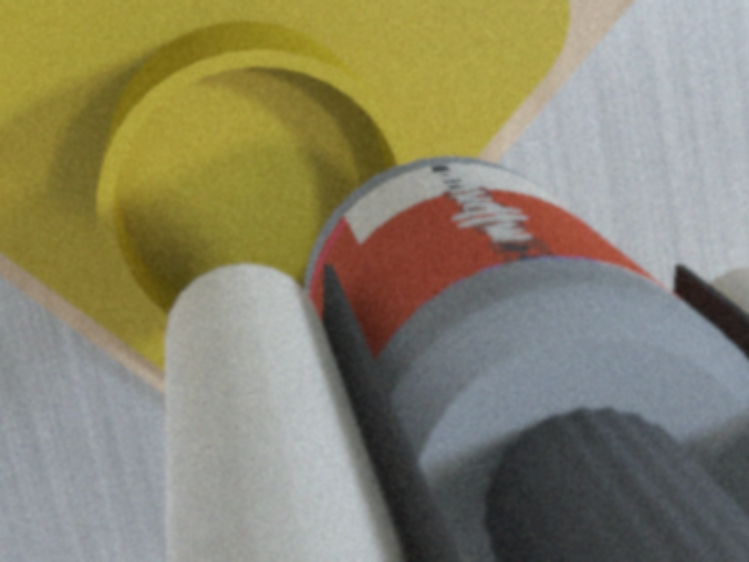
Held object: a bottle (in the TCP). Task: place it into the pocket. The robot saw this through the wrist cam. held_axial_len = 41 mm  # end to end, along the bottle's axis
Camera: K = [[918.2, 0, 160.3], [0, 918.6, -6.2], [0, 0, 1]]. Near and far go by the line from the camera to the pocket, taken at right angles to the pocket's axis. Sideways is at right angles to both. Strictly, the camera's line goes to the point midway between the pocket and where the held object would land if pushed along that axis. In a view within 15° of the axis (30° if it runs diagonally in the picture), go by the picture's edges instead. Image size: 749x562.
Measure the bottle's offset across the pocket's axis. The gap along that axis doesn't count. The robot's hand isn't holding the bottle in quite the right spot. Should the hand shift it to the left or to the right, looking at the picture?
It should shift it to the left.
